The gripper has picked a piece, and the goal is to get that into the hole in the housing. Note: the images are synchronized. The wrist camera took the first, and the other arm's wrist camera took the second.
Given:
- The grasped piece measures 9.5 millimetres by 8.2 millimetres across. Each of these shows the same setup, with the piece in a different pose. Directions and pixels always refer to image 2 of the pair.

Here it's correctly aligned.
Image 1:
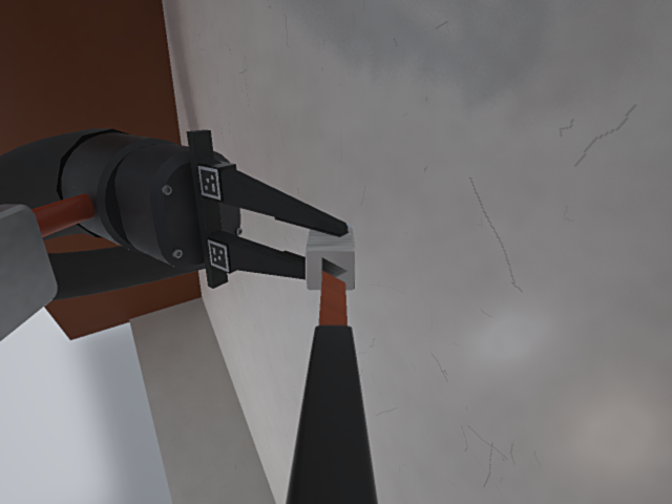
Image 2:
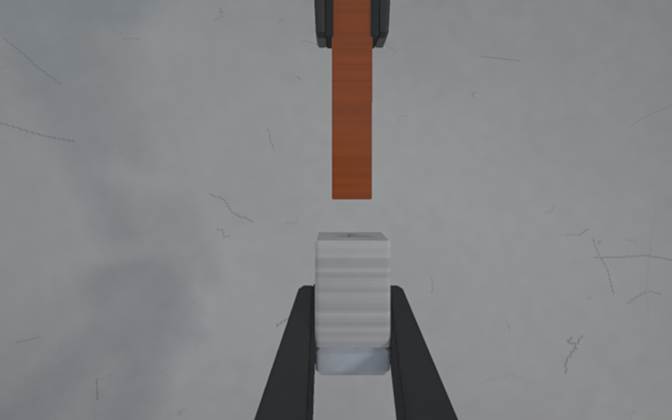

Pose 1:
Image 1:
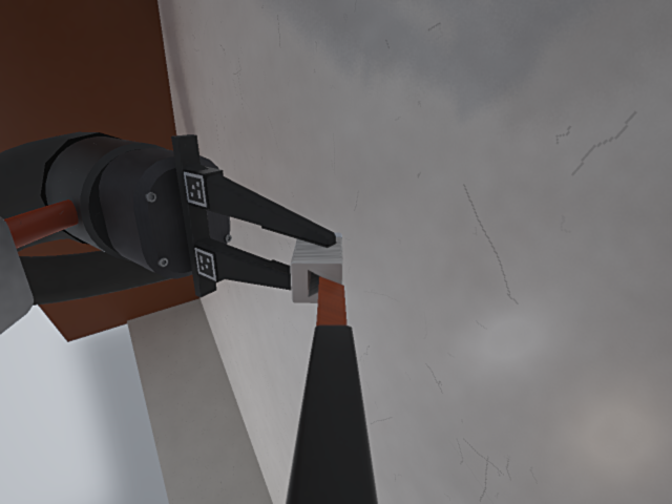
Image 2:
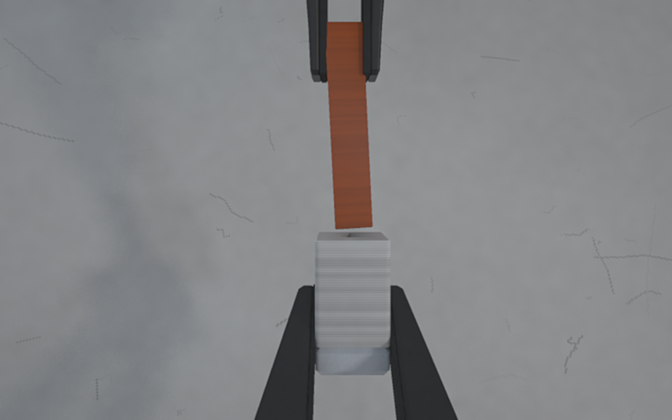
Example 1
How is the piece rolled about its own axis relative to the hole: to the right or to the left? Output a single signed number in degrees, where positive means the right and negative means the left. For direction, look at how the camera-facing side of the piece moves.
8
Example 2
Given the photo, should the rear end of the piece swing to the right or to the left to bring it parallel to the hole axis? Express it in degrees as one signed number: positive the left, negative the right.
-3
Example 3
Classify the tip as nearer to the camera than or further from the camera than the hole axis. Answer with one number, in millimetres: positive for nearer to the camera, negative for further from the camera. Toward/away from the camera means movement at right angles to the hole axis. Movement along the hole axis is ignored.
-4.4
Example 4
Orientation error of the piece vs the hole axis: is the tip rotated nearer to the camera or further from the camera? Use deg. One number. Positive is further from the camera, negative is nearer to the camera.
0
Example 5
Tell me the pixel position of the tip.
(352, 227)

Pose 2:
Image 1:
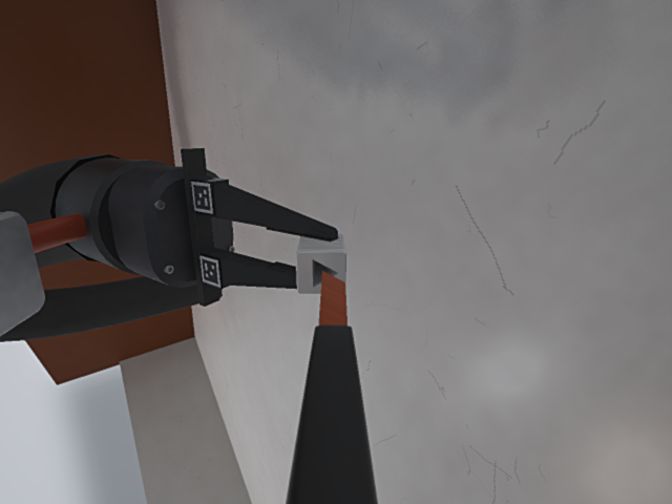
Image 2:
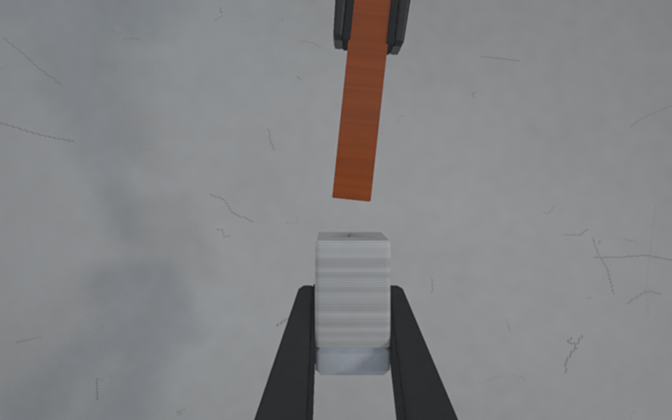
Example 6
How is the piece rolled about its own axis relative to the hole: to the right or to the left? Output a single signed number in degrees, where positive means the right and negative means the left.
-1
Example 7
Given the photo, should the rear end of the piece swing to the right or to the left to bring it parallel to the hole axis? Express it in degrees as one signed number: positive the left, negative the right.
6
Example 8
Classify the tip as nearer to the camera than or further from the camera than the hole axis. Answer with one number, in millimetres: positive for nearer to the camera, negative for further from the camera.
-3.3
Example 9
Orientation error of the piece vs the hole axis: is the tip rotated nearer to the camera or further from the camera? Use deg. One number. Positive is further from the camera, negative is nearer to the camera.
1
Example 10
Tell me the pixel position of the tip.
(351, 199)

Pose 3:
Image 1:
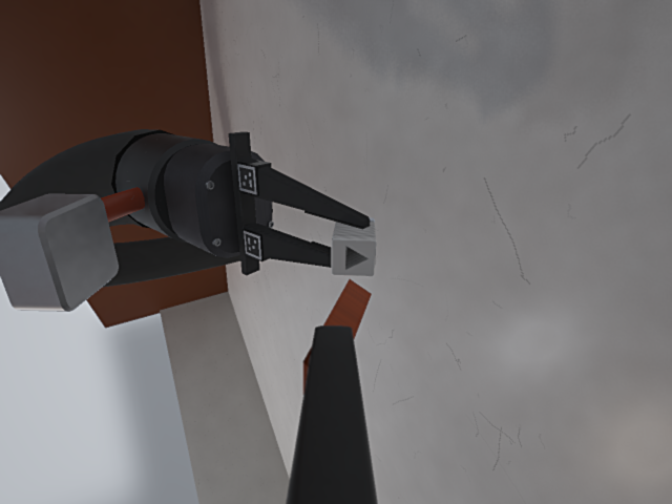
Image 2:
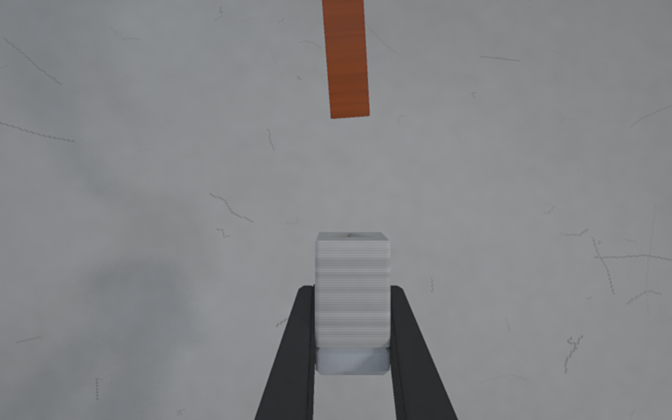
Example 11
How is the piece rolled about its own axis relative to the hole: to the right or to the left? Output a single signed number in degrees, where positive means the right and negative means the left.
0
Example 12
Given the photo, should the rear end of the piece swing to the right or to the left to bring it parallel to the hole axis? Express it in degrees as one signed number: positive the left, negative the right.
-4
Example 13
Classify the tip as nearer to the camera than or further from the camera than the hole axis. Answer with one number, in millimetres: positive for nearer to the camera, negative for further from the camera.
-1.9
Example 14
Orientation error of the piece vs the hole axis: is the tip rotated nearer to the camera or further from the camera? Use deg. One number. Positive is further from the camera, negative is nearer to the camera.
11
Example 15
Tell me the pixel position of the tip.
(349, 117)

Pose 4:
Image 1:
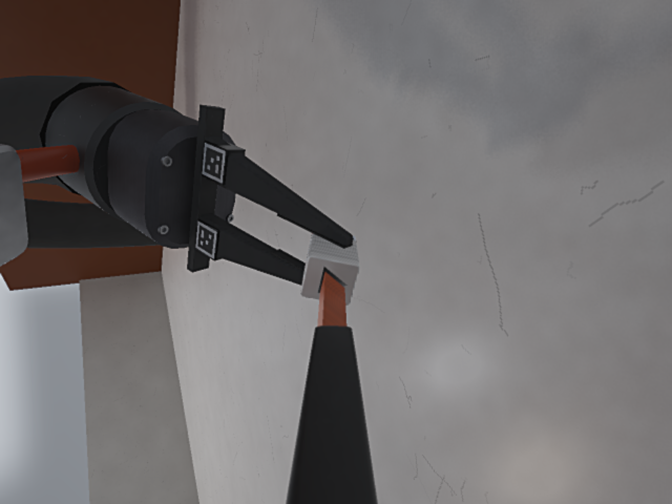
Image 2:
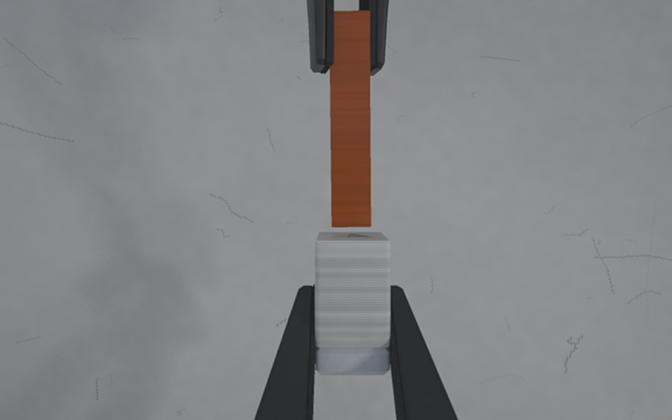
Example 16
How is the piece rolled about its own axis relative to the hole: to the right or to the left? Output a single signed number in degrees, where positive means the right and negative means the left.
0
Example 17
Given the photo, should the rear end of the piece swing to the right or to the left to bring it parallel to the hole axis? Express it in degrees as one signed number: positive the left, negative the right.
-1
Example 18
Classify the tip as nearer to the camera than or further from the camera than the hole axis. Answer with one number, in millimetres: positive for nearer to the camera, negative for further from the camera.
-0.1
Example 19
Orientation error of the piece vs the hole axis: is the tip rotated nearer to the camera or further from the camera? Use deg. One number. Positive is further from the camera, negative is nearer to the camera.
0
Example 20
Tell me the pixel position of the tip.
(350, 226)

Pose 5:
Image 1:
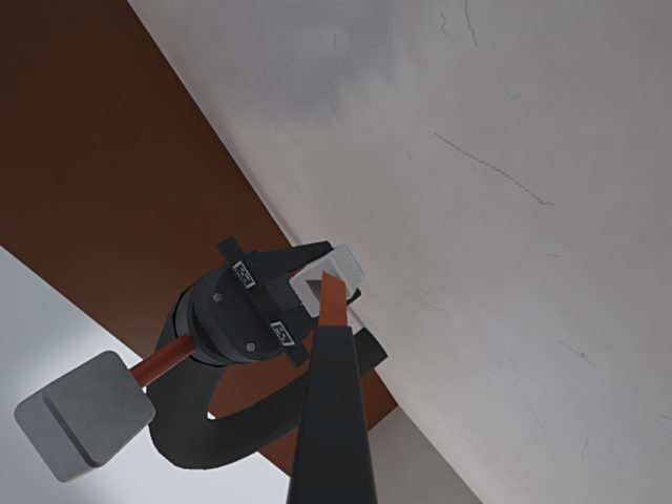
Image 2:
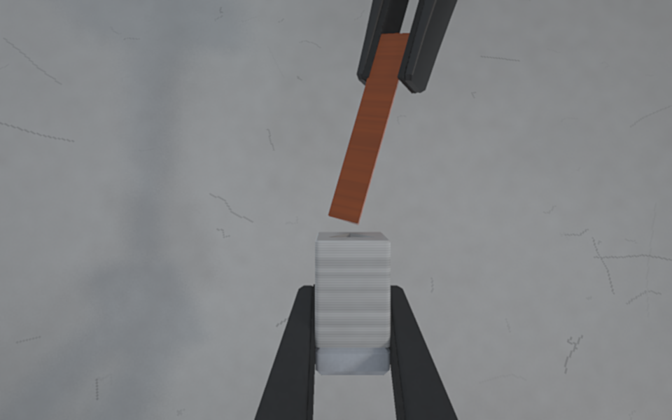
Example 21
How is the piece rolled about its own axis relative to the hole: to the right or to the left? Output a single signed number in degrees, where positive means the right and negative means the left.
-35
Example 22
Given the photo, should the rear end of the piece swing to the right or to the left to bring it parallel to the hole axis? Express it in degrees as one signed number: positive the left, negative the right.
16
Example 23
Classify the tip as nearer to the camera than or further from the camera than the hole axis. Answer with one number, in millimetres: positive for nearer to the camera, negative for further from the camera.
-6.0
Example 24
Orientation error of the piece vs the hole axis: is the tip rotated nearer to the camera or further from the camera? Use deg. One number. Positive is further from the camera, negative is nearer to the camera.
-7
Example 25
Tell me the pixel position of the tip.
(348, 221)
